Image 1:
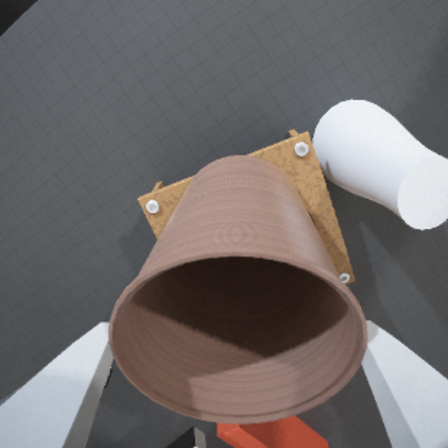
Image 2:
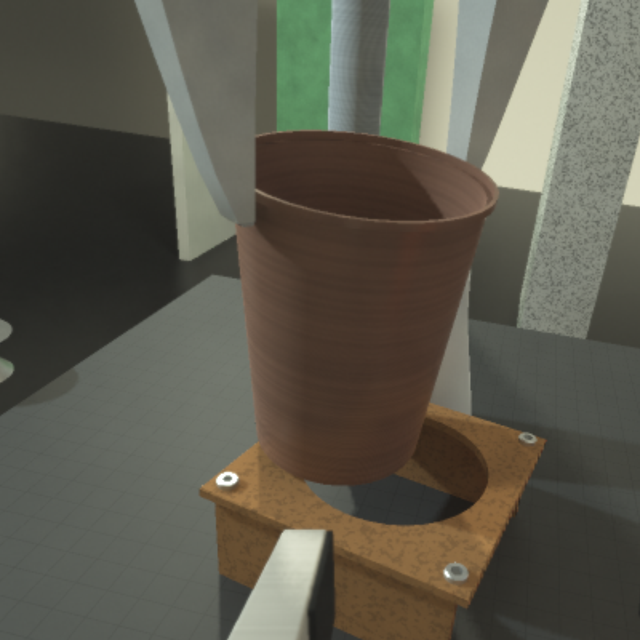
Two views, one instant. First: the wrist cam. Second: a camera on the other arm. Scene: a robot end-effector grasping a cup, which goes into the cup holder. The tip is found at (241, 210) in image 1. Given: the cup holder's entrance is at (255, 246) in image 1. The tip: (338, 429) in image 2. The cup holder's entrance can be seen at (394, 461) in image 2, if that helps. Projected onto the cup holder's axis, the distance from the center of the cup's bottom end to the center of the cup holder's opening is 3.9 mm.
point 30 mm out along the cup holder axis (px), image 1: (261, 281)
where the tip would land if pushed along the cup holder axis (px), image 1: (241, 207)
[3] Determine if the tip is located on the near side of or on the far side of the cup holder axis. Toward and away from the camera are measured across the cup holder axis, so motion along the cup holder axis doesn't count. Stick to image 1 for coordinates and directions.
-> near side
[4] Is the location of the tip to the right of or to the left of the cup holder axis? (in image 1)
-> left
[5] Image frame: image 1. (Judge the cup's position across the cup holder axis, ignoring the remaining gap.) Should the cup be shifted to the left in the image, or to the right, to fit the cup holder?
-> It should be shifted to the right.
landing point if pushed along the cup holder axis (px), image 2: (337, 439)
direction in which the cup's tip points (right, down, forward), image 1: [0.05, -0.35, 0.94]
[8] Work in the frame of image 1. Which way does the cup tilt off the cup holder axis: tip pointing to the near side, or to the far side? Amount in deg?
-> near side, 6 degrees
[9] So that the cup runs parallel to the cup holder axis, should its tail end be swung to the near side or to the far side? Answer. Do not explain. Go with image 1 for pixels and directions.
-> near side
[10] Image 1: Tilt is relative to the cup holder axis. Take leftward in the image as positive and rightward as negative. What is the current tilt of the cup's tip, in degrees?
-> -4°
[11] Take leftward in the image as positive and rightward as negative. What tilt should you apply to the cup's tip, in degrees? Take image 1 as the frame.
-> 4°
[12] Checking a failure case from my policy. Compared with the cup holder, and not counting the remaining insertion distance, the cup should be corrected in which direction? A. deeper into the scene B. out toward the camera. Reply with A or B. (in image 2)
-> B
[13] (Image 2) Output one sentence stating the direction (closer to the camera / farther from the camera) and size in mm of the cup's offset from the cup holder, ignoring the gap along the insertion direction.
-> The cup is 9.3 mm farther from the camera.
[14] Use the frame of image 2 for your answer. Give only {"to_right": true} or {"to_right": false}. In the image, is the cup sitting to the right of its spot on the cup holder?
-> {"to_right": false}
